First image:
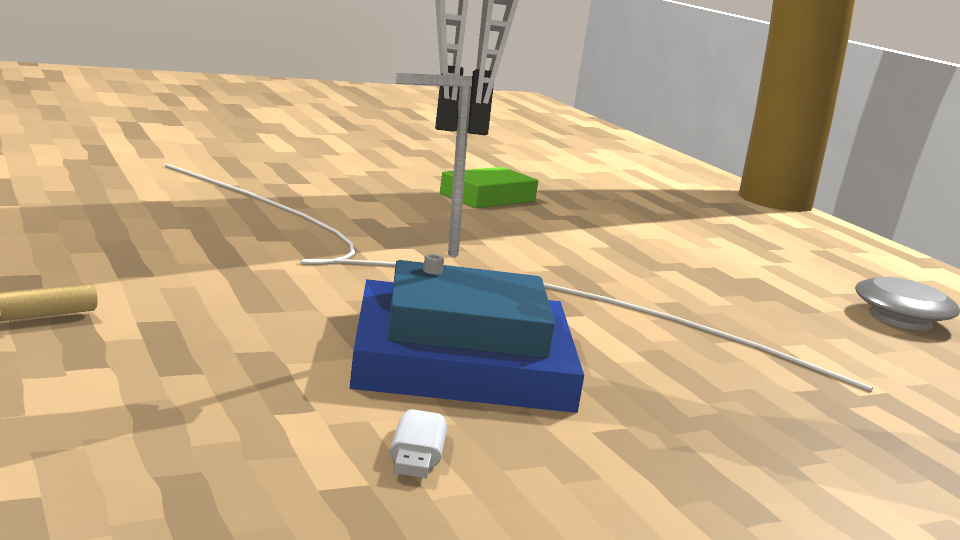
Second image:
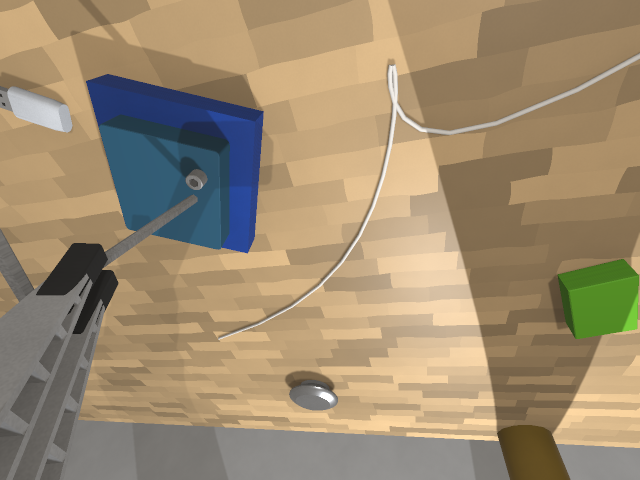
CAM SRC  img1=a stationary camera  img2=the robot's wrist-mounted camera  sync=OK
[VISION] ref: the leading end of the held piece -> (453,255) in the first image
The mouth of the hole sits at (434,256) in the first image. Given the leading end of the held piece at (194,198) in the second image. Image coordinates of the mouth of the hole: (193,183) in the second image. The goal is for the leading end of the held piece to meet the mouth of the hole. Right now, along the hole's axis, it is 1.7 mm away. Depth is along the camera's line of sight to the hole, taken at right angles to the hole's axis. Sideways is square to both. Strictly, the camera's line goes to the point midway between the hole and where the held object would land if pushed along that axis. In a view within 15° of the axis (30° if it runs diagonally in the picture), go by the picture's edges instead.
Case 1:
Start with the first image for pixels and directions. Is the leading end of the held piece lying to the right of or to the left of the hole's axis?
right
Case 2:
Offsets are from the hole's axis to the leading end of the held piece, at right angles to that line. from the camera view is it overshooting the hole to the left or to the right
to the right
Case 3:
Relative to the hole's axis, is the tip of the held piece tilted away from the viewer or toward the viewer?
away
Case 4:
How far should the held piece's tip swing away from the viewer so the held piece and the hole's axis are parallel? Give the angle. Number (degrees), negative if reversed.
-11
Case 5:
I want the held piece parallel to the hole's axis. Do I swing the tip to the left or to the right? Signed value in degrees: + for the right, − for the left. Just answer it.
-3
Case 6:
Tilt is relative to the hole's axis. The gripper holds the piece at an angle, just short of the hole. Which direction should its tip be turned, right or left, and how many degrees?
Left, 3 degrees
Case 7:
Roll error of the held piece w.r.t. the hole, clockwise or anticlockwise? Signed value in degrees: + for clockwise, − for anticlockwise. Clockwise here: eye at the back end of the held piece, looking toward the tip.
-4
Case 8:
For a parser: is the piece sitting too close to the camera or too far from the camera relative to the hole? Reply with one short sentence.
It is too far from the camera.
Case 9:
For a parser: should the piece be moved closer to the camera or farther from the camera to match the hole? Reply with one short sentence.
It should be moved closer to the camera.
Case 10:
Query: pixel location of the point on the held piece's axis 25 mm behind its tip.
(456,206)
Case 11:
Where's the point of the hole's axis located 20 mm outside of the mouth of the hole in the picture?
(439,215)
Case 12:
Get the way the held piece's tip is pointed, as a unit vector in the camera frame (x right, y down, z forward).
[-0.08, 0.87, 0.48]
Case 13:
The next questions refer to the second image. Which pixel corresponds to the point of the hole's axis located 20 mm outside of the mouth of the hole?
(175,203)
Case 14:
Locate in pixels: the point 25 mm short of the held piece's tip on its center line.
(162,220)
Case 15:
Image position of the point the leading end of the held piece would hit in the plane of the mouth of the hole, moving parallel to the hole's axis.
(195,196)
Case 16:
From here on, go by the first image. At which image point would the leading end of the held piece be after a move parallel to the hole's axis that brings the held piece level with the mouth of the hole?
(452,258)
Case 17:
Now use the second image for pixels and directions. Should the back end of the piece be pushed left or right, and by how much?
Right, 11°
